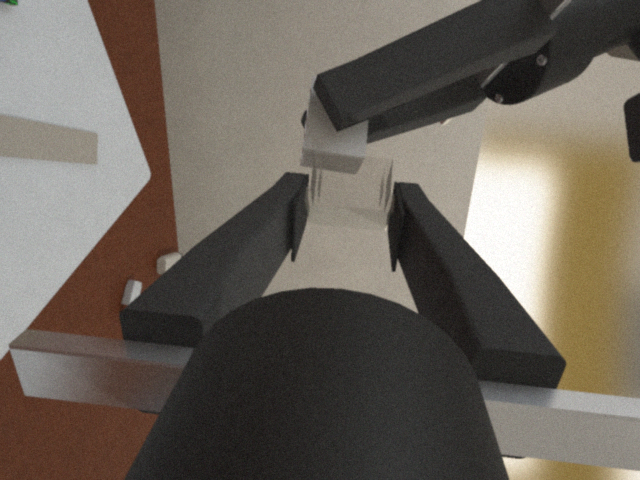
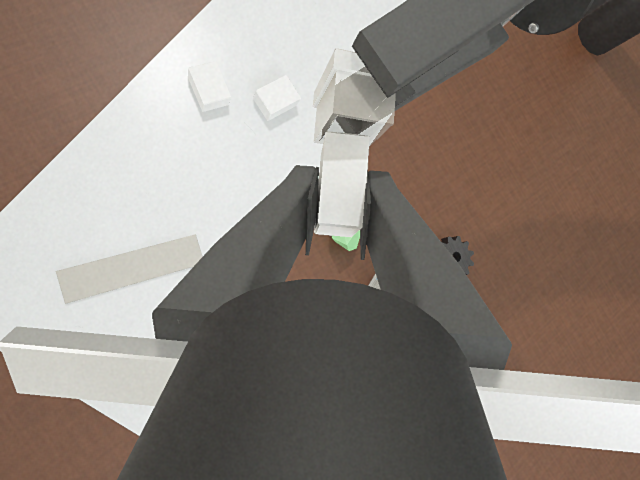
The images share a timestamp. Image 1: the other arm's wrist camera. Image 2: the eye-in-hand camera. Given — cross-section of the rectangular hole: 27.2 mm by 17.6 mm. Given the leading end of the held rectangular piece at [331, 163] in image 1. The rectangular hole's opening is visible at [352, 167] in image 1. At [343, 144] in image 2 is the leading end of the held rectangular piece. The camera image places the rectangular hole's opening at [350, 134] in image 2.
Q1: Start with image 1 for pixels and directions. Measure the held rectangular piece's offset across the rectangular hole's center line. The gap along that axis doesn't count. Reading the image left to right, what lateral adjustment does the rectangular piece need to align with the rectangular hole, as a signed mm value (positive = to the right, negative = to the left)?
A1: +9.6 mm

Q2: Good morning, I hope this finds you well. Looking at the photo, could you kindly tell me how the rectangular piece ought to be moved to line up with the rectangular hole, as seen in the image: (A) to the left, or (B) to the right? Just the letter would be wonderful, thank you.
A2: B

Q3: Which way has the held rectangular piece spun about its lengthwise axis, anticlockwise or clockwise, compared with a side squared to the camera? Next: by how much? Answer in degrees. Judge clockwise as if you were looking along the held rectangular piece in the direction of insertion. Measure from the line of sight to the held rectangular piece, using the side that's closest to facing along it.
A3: 6.0° anticlockwise

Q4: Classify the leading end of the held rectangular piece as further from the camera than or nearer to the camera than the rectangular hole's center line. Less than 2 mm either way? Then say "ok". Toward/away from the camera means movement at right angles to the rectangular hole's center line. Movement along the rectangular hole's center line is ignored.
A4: ok

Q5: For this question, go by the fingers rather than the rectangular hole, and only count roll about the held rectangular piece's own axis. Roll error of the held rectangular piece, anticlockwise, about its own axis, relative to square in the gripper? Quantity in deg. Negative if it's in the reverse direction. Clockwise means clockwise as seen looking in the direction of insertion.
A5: -5.5

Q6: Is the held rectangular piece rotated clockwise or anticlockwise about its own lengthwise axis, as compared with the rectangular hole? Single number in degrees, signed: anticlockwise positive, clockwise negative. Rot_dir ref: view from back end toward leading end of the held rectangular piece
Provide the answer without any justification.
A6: 9.2
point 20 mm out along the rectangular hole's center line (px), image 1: [356, 127]
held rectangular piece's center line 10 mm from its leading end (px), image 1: [333, 143]
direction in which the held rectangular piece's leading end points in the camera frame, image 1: [-0.11, 0.96, -0.27]
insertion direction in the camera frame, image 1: [-0.11, 0.96, -0.27]
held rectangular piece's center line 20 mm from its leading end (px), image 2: [339, 190]
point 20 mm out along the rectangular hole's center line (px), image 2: [346, 182]
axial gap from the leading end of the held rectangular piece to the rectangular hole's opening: 1.0 mm
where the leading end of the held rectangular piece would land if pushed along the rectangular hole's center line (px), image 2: [343, 141]
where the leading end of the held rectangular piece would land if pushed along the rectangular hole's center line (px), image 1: [330, 165]
